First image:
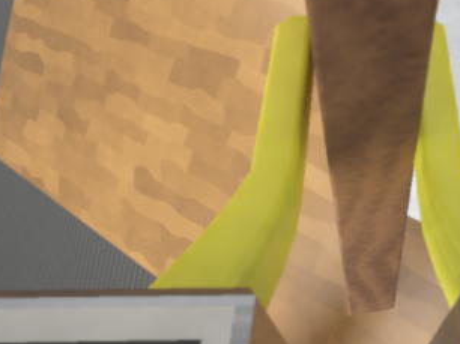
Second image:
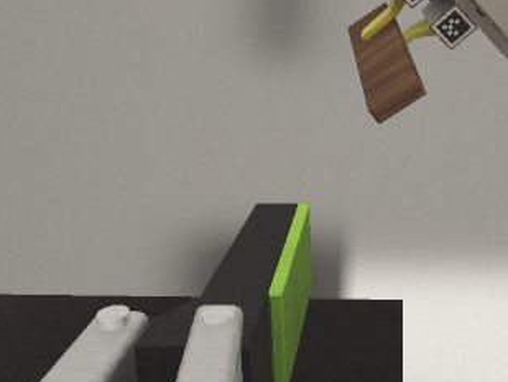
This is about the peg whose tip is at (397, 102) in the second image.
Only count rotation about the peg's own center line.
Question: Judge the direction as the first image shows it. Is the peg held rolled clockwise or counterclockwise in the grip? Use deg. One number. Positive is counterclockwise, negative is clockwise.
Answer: 8
